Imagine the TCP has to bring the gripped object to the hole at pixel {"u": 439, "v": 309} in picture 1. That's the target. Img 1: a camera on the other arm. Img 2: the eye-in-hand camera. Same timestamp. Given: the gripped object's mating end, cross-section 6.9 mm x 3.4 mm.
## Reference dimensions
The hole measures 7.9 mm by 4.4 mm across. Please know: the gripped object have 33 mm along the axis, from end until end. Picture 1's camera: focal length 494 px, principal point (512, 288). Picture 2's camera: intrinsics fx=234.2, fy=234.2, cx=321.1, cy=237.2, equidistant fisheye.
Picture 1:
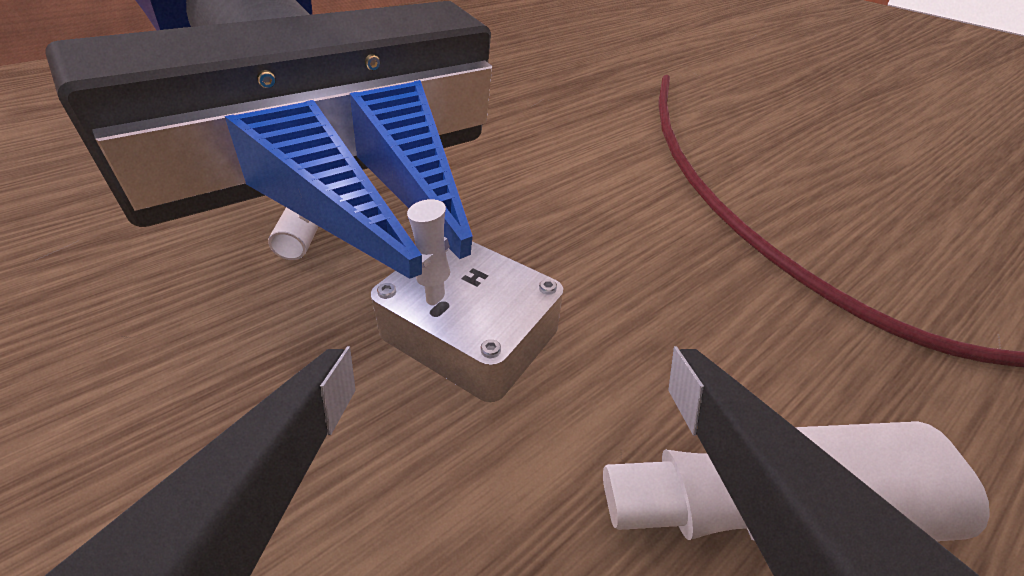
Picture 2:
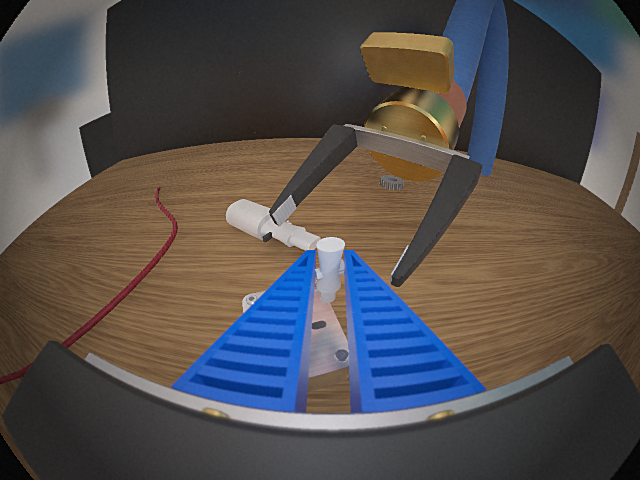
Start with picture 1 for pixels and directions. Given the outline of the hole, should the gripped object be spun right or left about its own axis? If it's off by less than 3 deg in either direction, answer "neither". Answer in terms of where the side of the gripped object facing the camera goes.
neither
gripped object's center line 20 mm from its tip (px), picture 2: (329, 268)
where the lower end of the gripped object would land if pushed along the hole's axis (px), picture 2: (327, 315)
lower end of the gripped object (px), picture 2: (327, 300)
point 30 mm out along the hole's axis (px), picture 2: (318, 282)

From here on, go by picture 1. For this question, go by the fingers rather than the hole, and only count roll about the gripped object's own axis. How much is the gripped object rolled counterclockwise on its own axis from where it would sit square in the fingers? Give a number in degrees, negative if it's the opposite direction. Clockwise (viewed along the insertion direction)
+19
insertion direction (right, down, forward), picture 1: [-0.03, 0.73, 0.69]
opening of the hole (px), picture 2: (318, 325)
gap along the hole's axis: 11.9 mm
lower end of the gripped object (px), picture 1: (435, 299)
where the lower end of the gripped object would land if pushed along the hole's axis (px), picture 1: (438, 325)

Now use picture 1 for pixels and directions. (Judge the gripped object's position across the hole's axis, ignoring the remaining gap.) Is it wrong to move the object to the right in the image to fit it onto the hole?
No

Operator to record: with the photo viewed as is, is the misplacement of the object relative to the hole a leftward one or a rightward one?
Leftward
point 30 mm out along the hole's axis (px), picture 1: (432, 237)
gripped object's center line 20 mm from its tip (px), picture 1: (430, 248)

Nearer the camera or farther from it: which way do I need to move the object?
Farther from it.

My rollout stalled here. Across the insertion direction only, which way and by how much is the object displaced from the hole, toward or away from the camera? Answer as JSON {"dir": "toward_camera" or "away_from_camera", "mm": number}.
{"dir": "toward_camera", "mm": 7.4}
